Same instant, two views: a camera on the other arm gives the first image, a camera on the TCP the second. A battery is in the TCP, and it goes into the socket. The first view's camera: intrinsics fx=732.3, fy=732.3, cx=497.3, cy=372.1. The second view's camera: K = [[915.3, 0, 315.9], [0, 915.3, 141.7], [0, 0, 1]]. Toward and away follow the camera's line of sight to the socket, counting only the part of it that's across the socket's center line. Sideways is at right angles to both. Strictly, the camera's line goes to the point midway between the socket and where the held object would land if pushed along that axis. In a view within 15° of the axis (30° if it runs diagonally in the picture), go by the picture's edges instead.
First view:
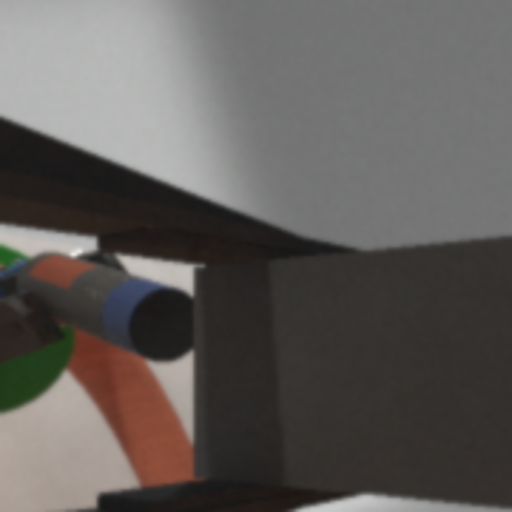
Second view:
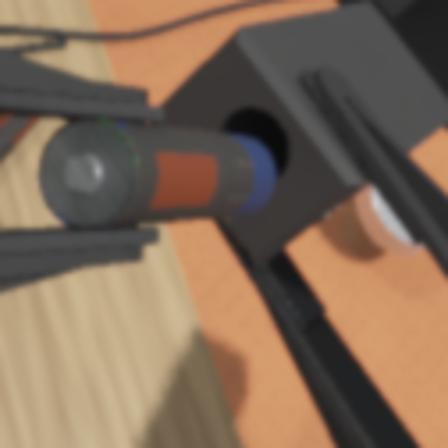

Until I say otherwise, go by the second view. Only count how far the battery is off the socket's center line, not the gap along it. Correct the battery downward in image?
No
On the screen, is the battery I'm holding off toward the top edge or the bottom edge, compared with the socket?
bottom
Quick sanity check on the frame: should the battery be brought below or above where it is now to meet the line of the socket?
Above
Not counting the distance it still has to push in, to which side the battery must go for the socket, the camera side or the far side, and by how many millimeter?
To the far side, 7.4 mm.
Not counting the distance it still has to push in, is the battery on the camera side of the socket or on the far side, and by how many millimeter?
On the camera side, 7.4 mm.
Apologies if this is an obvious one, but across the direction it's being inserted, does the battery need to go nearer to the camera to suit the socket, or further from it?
further
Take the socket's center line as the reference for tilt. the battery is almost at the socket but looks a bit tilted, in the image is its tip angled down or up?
its tip is angled down.
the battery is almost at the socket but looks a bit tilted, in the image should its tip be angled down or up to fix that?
its tip should be angled up.
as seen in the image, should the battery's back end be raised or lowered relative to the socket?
it should be lowered.
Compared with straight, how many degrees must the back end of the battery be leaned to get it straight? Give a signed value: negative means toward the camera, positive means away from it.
+11°
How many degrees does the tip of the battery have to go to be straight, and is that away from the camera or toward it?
11°, toward the camera
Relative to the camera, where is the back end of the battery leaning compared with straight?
Toward the camera
